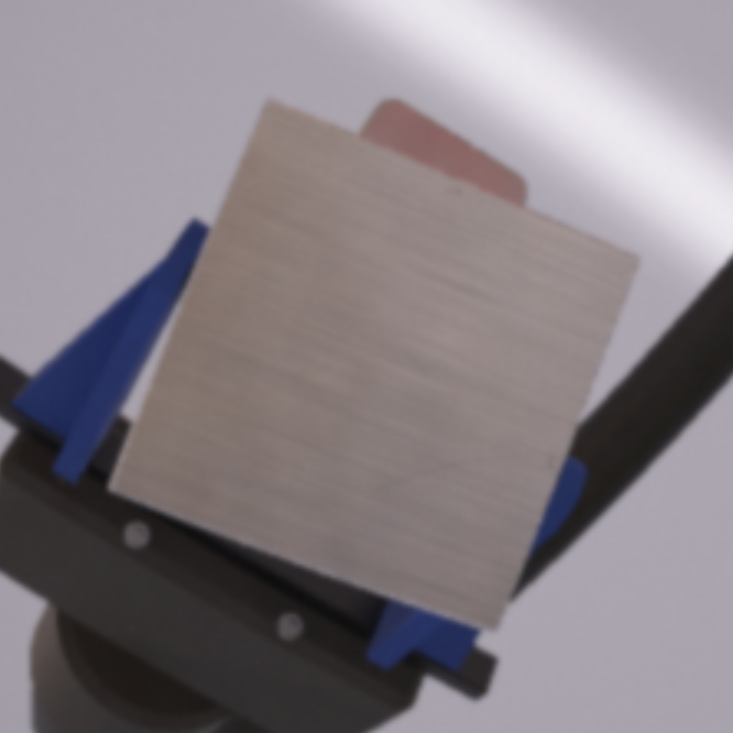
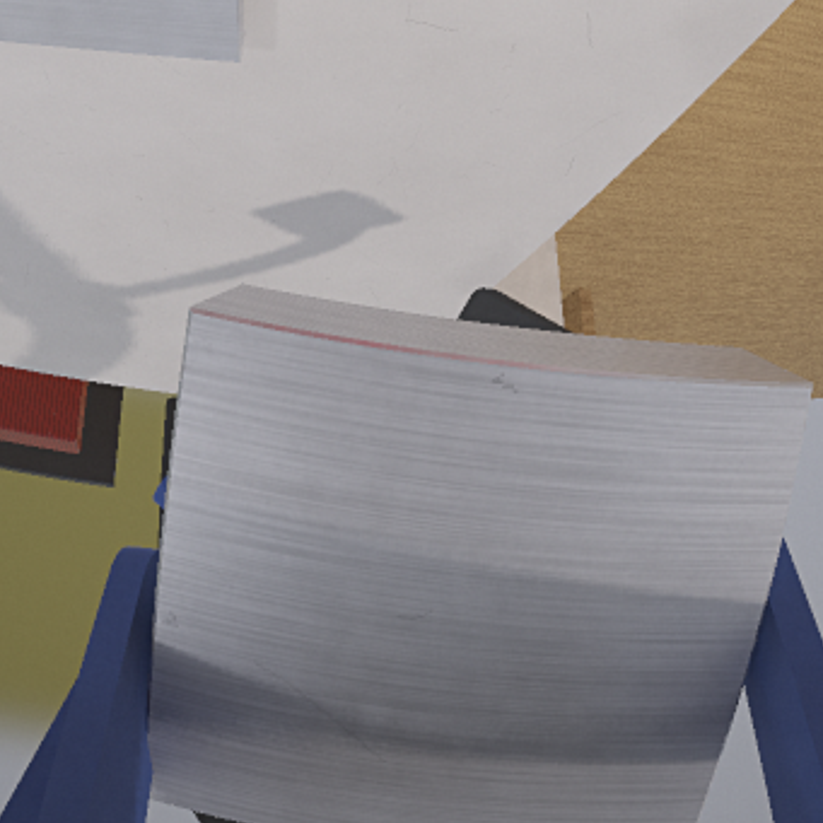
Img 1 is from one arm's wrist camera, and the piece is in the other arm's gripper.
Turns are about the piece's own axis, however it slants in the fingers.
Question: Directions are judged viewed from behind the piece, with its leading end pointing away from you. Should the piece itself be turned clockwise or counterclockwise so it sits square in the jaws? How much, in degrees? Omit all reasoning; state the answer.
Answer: counterclockwise, 10.3°
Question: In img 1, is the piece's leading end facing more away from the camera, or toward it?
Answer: toward
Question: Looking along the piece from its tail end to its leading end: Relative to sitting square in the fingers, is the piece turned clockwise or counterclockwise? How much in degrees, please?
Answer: clockwise, 10.3°
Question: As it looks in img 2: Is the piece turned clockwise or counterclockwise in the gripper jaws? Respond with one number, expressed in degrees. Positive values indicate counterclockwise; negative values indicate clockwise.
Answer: -10.3
